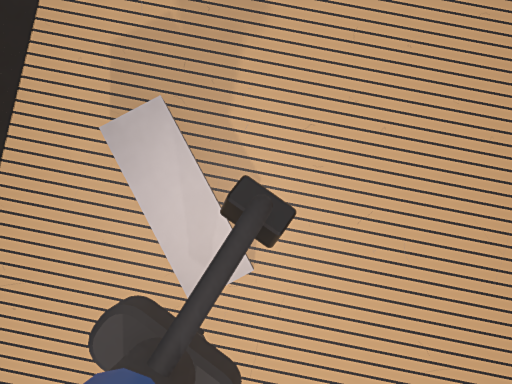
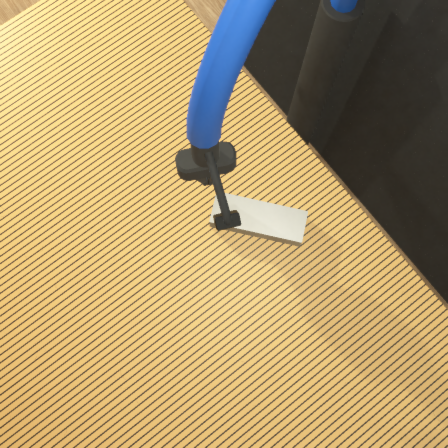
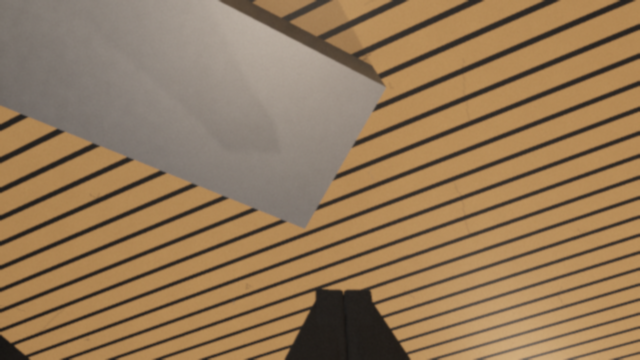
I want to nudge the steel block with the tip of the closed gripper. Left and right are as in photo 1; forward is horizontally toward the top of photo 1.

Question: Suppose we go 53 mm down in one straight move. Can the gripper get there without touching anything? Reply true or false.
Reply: true
